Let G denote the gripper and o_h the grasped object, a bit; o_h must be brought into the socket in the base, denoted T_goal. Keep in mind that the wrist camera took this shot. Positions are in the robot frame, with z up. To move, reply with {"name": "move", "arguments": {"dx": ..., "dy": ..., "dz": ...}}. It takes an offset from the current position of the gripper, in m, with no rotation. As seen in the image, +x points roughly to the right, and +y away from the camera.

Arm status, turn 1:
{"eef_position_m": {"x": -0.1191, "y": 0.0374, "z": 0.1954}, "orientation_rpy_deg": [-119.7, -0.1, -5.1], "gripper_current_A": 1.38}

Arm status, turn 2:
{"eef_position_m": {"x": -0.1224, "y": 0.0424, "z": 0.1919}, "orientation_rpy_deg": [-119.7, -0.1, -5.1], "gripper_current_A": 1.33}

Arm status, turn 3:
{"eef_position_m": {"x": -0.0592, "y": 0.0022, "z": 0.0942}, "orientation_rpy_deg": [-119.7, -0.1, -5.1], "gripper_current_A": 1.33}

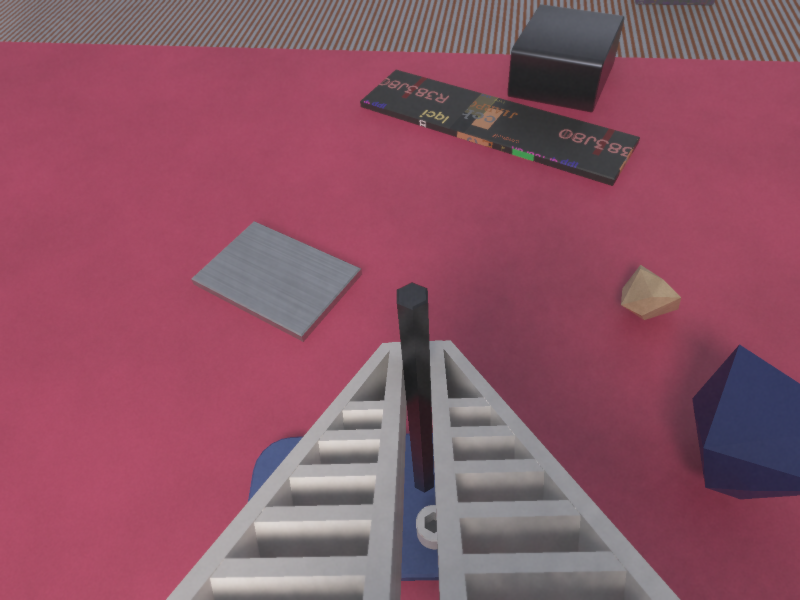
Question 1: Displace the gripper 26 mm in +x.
{"name": "move", "arguments": {"dx": 0.0260, "dy": 0.0000, "dz": 0.0000}}

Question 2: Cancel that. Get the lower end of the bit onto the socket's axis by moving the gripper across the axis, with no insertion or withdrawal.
{"name": "move", "arguments": {"dx": 0.0021, "dy": -0.0003, "dz": 0.0000}}

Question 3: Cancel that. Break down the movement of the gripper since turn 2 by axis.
{"x": 0.0632, "y": -0.0402, "z": -0.0977}

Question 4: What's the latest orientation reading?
[-119.7, -0.1, -5.1]
